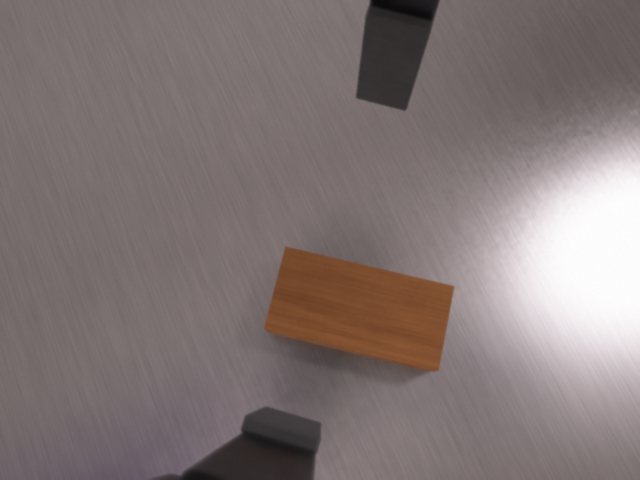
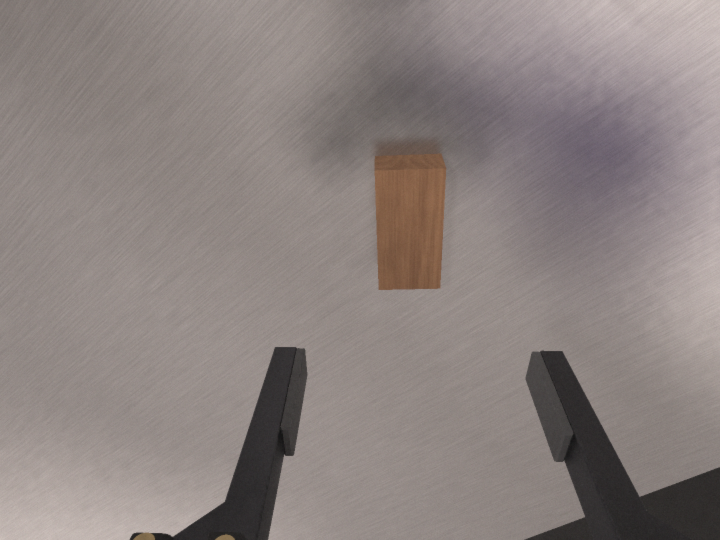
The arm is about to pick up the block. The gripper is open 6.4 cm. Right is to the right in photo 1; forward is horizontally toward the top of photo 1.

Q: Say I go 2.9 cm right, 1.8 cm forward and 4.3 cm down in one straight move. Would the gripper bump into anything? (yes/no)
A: no
